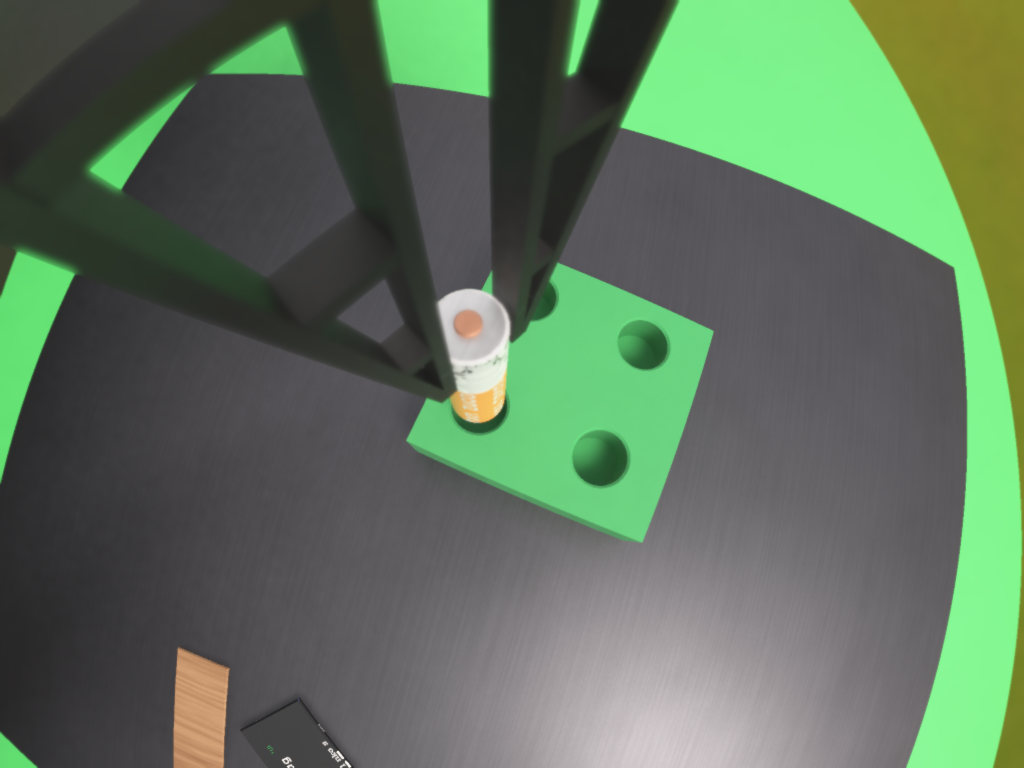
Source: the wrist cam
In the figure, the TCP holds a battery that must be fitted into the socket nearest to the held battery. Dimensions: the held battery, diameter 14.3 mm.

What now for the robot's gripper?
It's lined up and straight, so slide it straight in.
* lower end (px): (477, 396)
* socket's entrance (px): (478, 404)
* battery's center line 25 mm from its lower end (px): (473, 368)
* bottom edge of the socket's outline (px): (478, 432)
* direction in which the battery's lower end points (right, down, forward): [-0.03, 0.28, 0.96]
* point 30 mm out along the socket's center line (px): (475, 374)
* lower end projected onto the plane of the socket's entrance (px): (478, 404)
